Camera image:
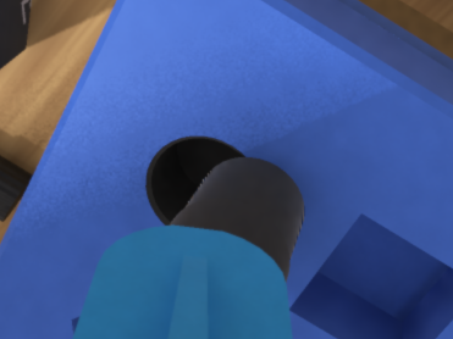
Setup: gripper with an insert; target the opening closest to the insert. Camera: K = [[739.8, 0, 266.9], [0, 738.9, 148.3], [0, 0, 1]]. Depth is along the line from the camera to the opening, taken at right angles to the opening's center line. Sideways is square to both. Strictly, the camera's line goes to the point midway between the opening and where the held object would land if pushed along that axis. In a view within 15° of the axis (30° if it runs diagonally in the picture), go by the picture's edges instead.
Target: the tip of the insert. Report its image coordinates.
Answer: [252, 204]

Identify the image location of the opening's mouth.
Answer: [203, 191]

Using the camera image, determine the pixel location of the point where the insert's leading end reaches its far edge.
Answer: [232, 241]

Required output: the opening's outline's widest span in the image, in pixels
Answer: 112 px

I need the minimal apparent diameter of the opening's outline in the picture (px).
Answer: 96 px

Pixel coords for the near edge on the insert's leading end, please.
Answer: [273, 163]

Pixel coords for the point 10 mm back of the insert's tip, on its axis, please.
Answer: [239, 229]

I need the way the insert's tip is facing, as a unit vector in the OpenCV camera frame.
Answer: [0.21, -0.40, 0.89]

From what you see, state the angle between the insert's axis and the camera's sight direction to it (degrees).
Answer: 31°

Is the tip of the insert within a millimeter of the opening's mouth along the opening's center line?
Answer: Yes

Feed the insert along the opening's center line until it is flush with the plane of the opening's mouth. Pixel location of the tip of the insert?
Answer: [252, 202]

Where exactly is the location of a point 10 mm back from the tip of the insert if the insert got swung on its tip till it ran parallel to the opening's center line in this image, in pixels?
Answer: [241, 228]
